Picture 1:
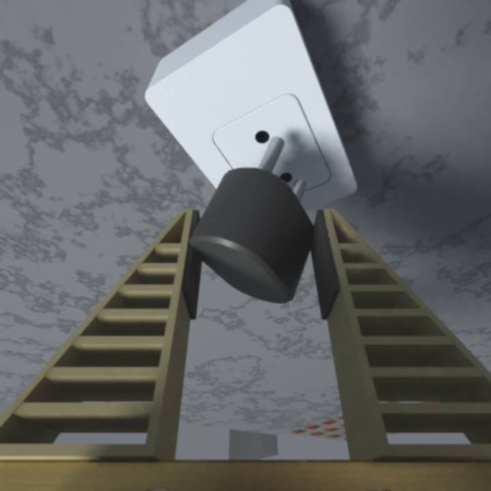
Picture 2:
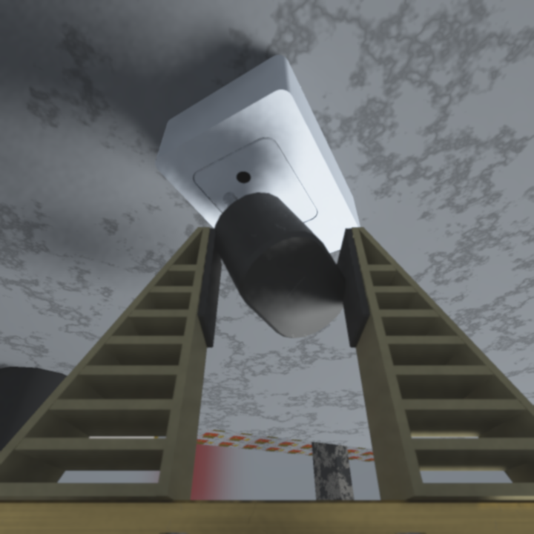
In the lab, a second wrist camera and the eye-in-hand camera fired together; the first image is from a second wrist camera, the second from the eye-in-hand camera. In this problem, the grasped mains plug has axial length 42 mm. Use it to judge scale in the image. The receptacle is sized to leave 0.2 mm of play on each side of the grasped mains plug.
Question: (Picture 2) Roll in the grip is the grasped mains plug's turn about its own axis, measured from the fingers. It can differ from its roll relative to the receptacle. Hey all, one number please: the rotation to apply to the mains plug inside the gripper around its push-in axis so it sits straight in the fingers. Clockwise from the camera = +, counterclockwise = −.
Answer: 32°

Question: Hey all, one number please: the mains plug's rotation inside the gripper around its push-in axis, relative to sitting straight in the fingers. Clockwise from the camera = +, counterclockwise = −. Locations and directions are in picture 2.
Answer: -32°

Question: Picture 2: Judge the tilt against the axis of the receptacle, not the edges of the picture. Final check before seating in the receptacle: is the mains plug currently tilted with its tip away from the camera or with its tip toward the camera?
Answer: It is tilted with its tip 16° away from the camera.

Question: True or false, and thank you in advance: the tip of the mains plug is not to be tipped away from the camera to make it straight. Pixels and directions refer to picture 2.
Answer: True

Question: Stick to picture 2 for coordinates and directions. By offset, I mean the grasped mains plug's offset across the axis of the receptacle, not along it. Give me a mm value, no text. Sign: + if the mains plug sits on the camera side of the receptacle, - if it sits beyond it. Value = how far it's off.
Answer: -3.3

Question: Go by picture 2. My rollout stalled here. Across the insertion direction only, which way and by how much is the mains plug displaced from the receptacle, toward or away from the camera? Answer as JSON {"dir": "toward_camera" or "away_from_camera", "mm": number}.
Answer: {"dir": "away_from_camera", "mm": 3.3}

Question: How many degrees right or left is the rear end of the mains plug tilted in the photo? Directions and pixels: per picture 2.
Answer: 20° right.

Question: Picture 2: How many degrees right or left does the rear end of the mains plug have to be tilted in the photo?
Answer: 20° left.

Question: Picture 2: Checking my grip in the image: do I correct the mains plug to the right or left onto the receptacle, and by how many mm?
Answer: Right, 4.5 mm

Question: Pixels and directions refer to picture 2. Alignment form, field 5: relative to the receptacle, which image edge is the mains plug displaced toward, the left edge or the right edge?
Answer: Left edge

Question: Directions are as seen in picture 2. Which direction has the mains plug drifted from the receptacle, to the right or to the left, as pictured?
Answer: It has drifted to the left.
